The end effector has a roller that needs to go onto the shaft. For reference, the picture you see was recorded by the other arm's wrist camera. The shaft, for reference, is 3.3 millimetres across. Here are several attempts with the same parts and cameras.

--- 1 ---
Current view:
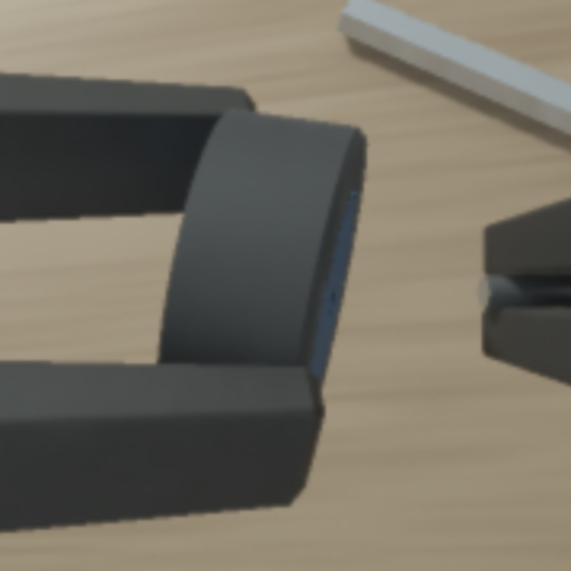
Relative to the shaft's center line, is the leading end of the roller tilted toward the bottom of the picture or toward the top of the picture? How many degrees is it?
Down, 12.1 deg

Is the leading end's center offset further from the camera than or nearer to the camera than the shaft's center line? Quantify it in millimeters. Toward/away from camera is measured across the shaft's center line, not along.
Nearer, 5.5 mm

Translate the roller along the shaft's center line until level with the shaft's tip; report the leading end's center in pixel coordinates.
(503, 297)

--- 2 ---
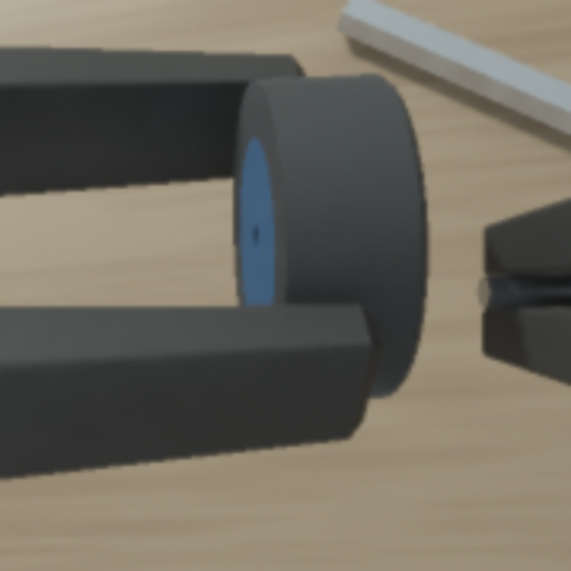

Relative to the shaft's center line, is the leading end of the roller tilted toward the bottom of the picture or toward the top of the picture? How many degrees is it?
Up, 1.4 deg

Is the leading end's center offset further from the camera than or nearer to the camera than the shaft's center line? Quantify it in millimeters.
Further, 3.4 mm

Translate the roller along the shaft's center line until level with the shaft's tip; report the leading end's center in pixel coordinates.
(471, 235)

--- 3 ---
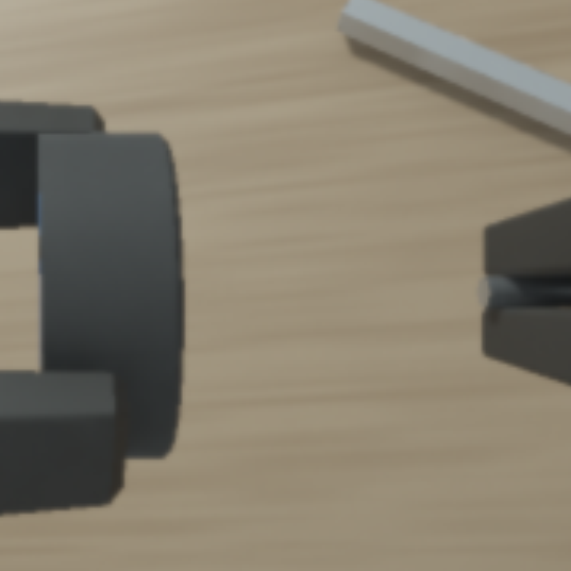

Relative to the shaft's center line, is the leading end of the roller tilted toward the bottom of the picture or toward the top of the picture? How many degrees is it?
0.0 deg

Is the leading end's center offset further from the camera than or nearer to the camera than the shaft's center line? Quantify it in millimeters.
0.0 mm

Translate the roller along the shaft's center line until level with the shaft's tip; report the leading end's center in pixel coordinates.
(483, 292)

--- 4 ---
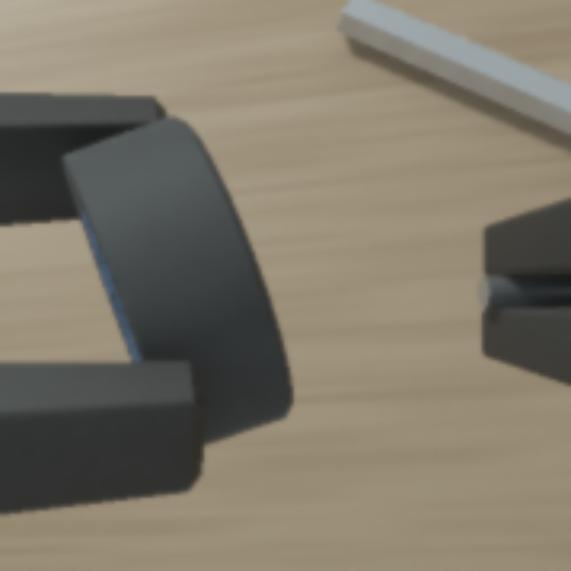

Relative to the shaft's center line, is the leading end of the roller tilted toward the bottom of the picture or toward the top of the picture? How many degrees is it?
Up, 19.3 deg

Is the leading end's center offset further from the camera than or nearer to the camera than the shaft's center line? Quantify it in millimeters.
Further, 2.9 mm

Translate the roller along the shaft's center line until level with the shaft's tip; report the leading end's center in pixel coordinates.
(472, 261)
